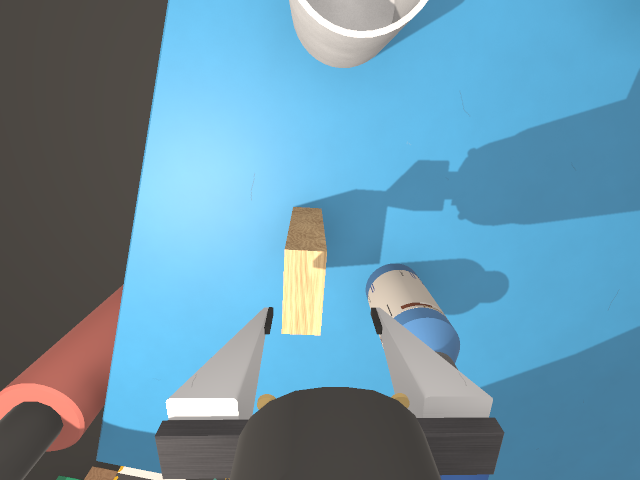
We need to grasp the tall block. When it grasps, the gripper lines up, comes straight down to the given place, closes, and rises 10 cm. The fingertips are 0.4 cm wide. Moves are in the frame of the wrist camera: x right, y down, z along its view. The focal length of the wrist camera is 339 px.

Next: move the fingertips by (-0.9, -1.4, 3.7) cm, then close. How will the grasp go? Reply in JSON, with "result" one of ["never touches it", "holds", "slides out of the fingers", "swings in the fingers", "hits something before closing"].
{"result": "never touches it"}

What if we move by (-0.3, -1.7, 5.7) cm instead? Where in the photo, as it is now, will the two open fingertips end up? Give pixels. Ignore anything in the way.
(280, 265) and (352, 266)

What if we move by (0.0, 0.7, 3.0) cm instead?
(280, 312) and (362, 312)
